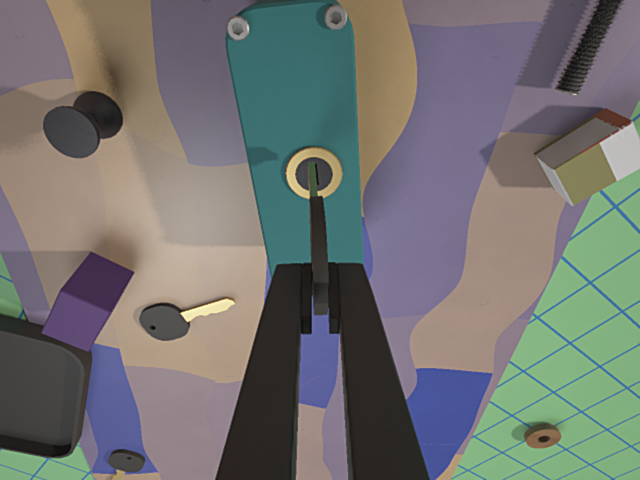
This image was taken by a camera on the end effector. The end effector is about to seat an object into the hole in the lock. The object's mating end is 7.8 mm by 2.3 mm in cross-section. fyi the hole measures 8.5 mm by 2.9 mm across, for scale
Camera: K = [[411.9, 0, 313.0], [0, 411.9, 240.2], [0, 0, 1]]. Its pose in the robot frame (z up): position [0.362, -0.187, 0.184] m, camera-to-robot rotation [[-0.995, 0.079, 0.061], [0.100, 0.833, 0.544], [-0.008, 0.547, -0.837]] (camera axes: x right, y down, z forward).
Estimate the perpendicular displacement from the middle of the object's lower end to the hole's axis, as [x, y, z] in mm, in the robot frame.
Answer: [-0.3, 5.7, 0.0]
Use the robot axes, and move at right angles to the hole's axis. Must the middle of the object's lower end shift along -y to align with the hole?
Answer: No
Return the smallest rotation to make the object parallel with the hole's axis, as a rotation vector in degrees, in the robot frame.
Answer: [4, 2, 0]
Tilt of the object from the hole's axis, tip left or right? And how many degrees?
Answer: Left, 3°
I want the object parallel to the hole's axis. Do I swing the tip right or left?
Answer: Right
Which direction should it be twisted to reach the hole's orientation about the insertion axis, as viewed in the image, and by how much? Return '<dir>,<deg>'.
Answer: counterclockwise,5
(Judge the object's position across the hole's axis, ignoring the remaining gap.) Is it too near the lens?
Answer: Yes
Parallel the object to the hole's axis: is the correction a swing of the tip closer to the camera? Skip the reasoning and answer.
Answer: No
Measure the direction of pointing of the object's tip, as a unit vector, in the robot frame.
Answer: [0.04, -0.07, -1.00]
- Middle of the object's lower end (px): (311, 168)
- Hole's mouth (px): (313, 174)
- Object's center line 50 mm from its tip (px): (318, 261)
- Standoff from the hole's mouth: 7.5 mm
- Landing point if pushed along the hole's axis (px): (311, 160)
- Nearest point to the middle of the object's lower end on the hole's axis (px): (313, 183)
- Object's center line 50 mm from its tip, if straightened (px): (308, 251)
